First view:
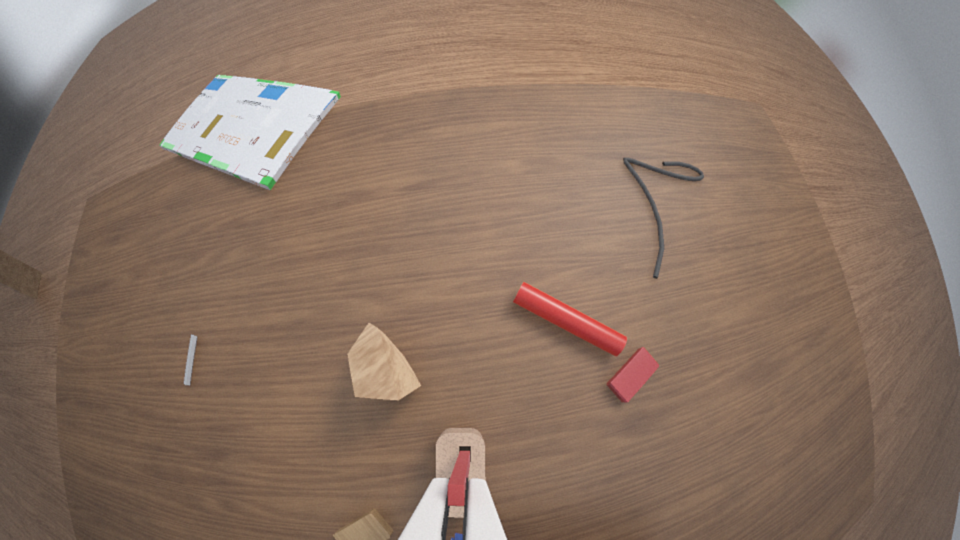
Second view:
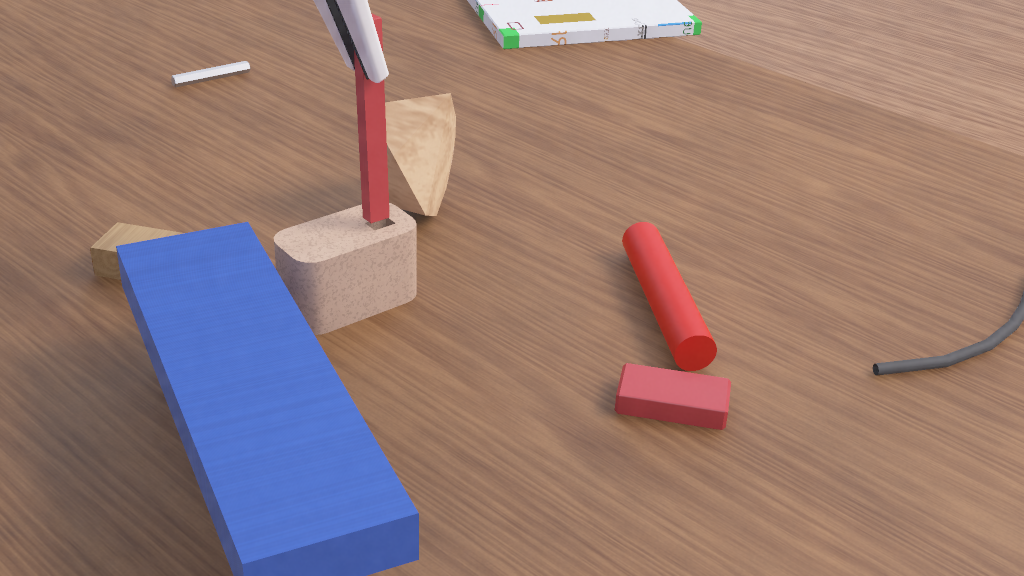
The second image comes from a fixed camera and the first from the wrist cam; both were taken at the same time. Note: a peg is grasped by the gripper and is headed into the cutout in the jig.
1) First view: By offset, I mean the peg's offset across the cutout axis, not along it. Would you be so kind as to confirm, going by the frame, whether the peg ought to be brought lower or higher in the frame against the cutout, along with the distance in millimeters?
Higher, 1.5 mm

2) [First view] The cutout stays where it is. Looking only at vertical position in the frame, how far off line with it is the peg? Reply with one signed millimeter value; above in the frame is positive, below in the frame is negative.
-1.5 mm

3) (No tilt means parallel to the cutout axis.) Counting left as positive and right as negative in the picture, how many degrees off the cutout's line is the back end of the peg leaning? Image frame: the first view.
2°
